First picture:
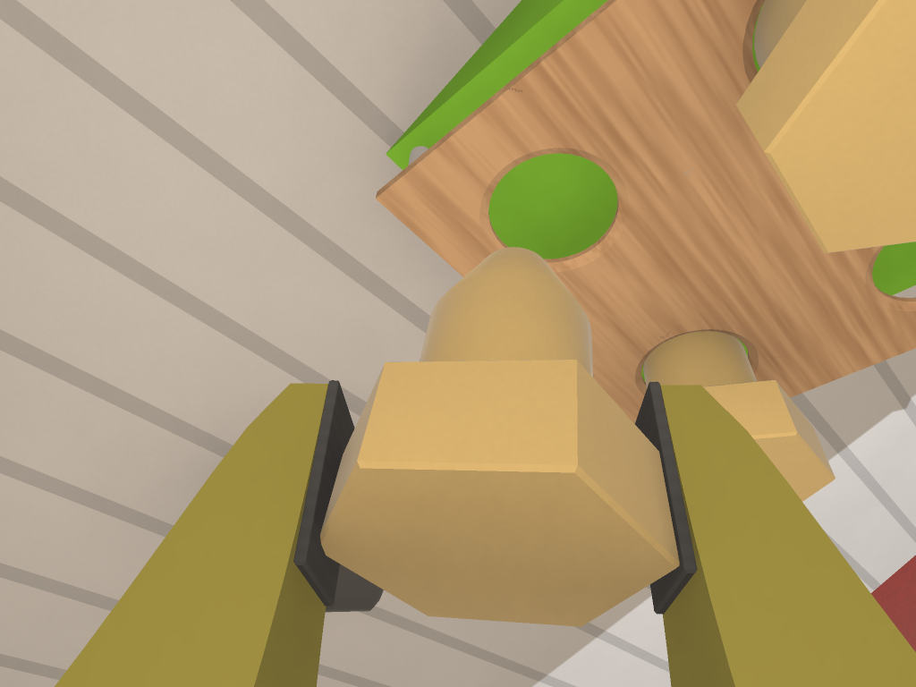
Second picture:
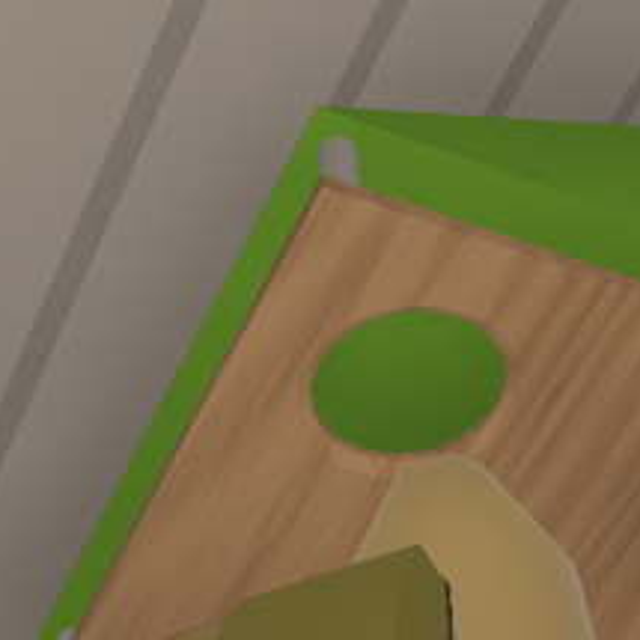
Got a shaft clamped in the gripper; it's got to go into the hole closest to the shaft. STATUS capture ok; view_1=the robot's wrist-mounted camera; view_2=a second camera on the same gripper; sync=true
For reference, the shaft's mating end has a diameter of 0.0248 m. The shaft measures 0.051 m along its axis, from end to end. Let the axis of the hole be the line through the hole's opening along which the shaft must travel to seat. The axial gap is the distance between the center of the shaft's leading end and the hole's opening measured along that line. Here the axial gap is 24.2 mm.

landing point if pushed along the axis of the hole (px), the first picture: (511, 195)
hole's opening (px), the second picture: (410, 395)
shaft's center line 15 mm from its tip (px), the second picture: (459, 613)
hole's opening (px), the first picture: (553, 215)
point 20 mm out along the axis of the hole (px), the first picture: (560, 280)
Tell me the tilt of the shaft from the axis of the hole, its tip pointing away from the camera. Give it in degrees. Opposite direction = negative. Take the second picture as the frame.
5
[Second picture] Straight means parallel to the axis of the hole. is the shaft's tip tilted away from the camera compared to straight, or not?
yes
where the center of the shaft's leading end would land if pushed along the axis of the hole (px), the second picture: (416, 338)
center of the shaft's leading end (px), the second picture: (442, 496)
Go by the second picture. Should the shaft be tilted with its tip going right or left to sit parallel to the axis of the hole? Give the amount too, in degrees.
left, 1 degree
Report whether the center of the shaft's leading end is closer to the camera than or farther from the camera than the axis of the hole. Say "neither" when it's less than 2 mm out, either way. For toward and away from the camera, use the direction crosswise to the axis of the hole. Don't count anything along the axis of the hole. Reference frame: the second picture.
closer
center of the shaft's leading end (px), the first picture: (515, 275)
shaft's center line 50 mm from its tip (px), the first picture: (487, 553)
